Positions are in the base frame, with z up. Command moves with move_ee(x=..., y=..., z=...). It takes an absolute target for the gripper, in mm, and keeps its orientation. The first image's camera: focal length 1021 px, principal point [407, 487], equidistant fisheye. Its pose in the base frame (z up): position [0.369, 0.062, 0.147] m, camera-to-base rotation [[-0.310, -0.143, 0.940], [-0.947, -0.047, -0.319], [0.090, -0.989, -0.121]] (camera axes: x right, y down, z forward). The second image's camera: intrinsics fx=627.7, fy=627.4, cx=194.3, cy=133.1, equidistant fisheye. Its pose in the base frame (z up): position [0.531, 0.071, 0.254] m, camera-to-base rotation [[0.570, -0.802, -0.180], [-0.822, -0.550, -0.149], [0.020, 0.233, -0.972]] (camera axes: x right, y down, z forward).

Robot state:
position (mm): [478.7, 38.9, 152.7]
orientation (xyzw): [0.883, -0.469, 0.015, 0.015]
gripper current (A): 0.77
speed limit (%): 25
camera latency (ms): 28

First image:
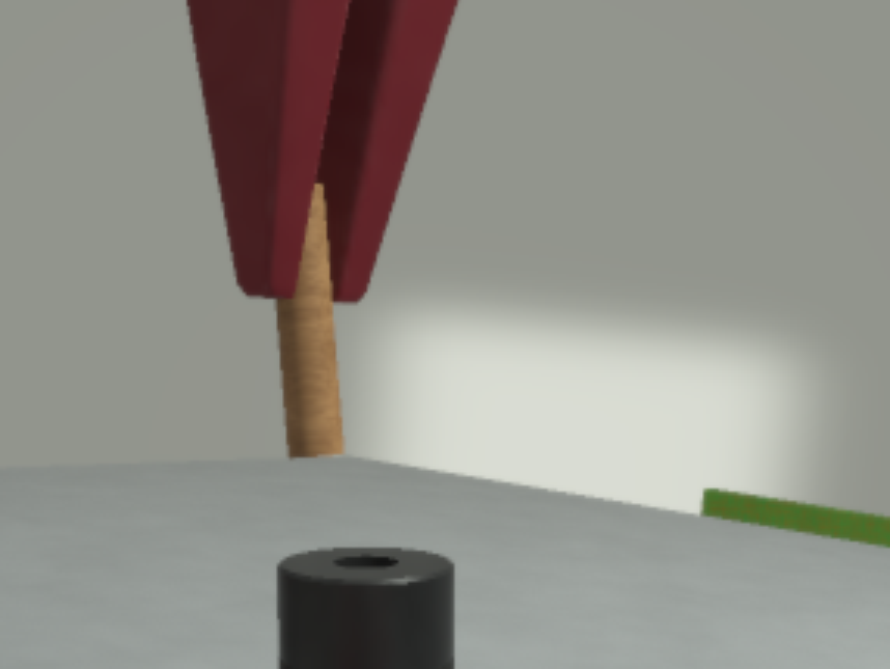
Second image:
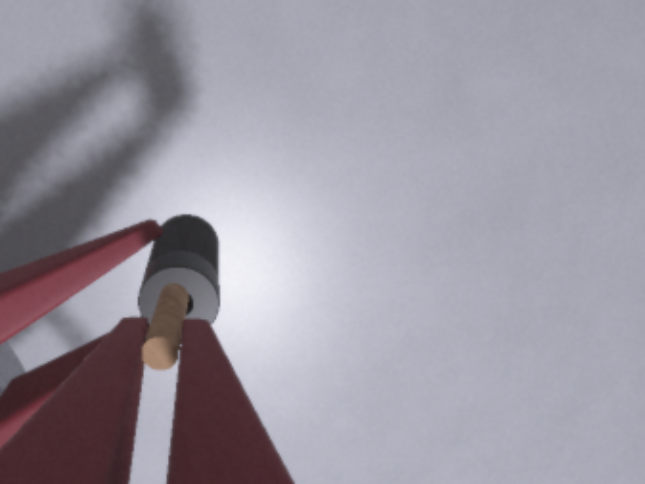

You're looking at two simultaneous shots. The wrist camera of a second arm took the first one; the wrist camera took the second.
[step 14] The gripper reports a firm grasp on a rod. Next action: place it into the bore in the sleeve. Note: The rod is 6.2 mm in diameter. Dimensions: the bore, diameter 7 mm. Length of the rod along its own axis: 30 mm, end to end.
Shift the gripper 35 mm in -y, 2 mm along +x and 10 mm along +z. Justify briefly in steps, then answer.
Now at [478.7, 38.9, 152.7]
Move by [2.0, -35.0, 10.0]
x: 478.7 + 2.0 = 480.7
y: 38.9 - 35.0 = 3.9
z: 152.7 + 10.0 = 162.7
So: move_ee(x=480.7, y=3.9, z=162.7)
